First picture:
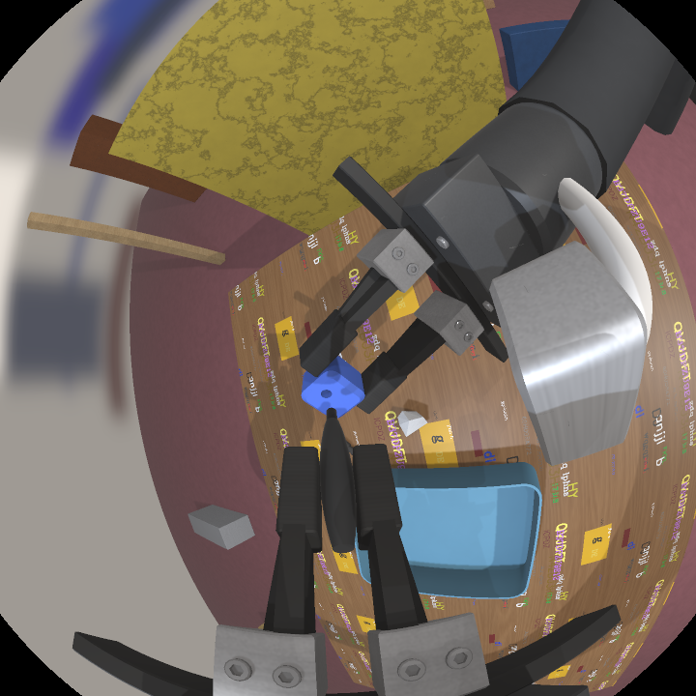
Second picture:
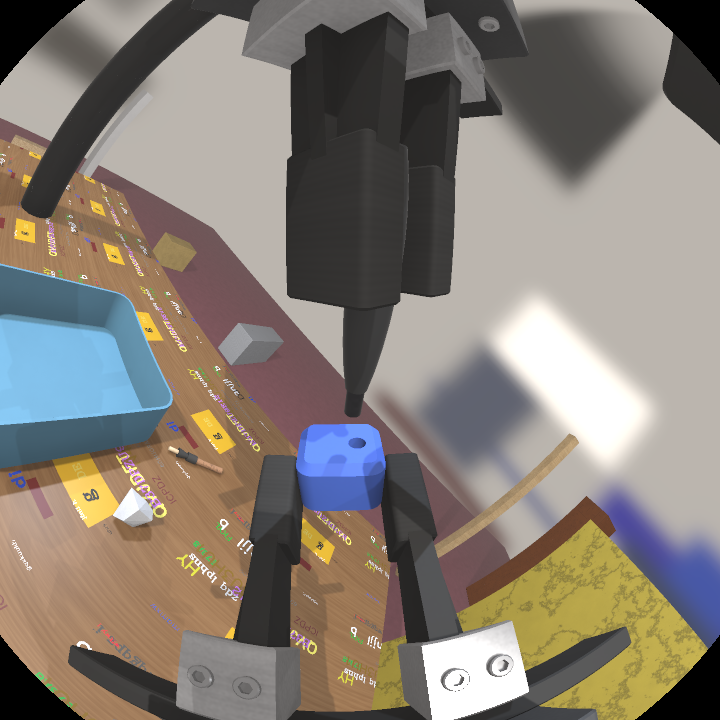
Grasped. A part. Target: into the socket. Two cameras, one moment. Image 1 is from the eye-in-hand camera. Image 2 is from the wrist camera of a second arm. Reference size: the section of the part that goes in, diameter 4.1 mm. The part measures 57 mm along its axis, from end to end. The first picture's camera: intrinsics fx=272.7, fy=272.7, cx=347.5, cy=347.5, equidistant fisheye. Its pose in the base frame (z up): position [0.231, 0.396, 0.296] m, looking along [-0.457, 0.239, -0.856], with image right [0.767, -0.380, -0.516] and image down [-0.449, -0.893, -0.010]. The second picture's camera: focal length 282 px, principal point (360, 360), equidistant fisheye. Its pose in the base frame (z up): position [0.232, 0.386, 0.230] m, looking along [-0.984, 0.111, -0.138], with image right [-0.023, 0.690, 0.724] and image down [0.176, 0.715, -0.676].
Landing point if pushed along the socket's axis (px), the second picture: (352, 446)
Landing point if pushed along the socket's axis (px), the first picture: (330, 393)

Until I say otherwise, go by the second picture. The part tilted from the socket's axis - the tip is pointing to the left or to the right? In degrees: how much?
Left, 6.2°

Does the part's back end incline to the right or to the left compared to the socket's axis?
Right

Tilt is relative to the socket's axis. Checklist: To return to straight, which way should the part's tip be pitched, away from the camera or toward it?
The tip should be pitched 7.8° toward the camera.
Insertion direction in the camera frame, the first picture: [-0.06, -0.51, 0.86]
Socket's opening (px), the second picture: (357, 443)
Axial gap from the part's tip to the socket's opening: 1.1 cm
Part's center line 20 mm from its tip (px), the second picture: (364, 336)
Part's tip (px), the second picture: (352, 412)

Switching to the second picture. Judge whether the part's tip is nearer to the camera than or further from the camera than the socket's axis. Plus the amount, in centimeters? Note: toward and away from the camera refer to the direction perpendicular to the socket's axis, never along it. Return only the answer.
Nearer, 0.1 cm

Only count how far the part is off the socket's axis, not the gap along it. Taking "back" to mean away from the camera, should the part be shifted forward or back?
back
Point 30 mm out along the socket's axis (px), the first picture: (326, 452)
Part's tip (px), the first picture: (331, 411)
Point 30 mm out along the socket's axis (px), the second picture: (359, 331)
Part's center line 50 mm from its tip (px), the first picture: (341, 525)

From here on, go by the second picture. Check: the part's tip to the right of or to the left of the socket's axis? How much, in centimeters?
Left, 0.1 cm

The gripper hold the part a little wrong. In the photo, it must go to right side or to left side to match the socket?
Right side
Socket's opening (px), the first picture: (326, 394)

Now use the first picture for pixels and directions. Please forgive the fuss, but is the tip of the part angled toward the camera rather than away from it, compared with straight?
No

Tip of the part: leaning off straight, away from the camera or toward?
Away
